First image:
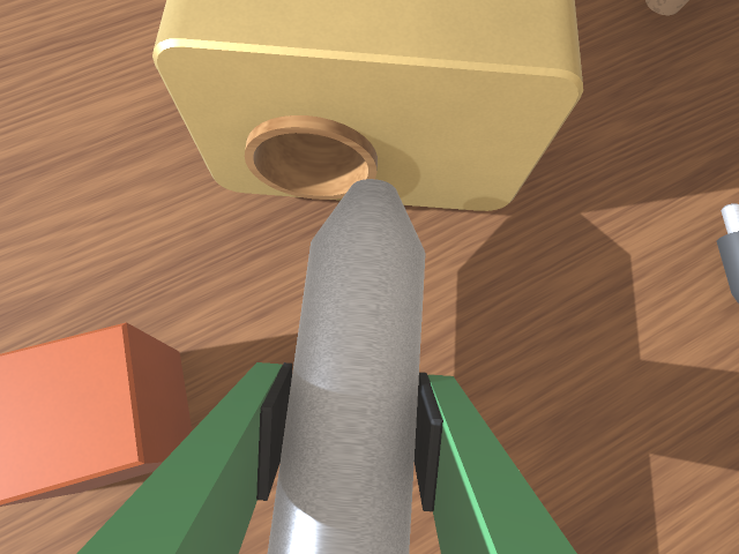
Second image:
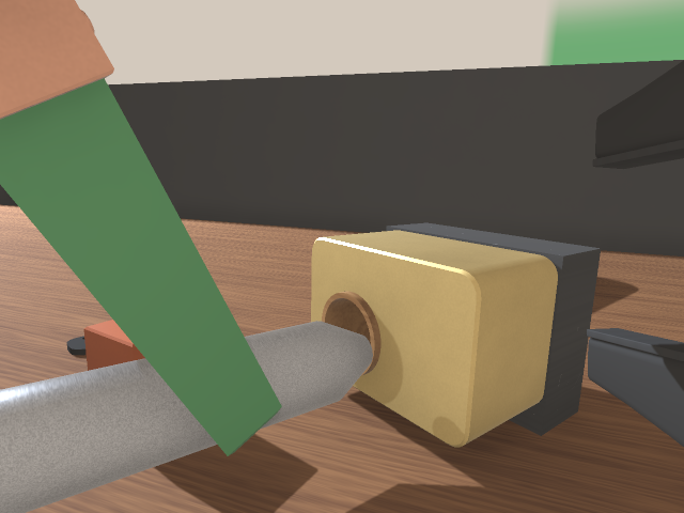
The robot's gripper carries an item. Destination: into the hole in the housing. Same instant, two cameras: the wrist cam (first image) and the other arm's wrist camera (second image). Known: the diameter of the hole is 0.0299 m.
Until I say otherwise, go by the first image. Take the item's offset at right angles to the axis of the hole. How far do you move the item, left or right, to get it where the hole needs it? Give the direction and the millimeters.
16.6 mm left
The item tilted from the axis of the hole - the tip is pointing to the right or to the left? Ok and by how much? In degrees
right, 1°
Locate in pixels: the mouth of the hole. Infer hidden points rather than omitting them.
(311, 167)
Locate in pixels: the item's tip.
(373, 191)
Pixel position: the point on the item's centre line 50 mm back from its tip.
(354, 388)
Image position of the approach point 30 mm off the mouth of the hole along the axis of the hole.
(298, 275)
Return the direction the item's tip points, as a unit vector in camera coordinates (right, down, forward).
[0.09, -0.94, 0.33]
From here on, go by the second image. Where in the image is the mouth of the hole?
(346, 334)
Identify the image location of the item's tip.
(362, 350)
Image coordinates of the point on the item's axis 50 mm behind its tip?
(234, 386)
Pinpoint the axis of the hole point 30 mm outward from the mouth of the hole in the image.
(281, 351)
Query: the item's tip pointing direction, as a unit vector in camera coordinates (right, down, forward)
[0.80, -0.10, 0.59]
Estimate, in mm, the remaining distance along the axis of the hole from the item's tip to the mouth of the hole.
5.7 mm
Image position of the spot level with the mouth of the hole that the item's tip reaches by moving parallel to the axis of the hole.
(373, 347)
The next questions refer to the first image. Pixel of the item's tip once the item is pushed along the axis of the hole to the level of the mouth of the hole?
(374, 172)
